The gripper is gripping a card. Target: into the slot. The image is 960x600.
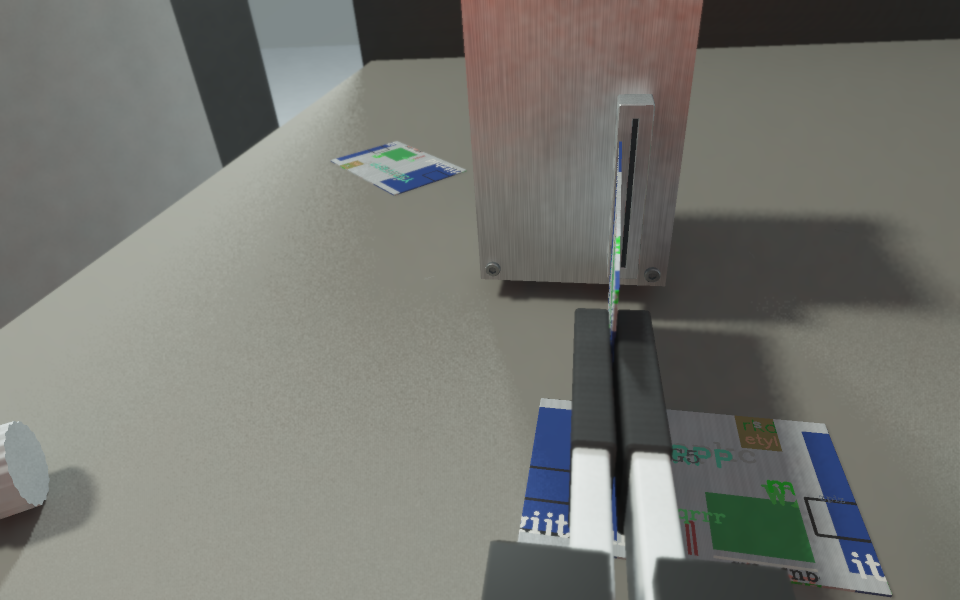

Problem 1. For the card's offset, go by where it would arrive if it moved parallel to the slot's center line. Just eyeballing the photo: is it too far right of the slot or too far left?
It's too far left.
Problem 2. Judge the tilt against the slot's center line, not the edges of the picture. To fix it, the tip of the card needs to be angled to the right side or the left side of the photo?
It needs to be angled to the left side.
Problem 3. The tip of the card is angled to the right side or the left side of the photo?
It is angled to the right side.
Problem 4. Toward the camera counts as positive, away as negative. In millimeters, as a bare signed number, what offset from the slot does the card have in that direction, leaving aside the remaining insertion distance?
-4.6
